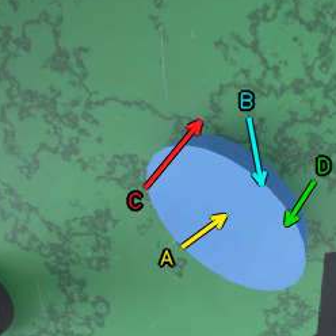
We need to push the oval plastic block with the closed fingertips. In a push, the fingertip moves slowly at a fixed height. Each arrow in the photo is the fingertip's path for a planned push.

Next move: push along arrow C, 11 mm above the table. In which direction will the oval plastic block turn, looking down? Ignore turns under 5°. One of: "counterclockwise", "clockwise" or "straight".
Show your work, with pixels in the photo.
The push goes from (146, 187) to (199, 122).
In the photo, it goes mostly up.
The center of mass is at (235, 212). Projected to the push's height, it's at (237, 207).
The push's line passes left of the center of mass.
Pushing up, left of the center of mass, turns it clockwise.
Answer: clockwise
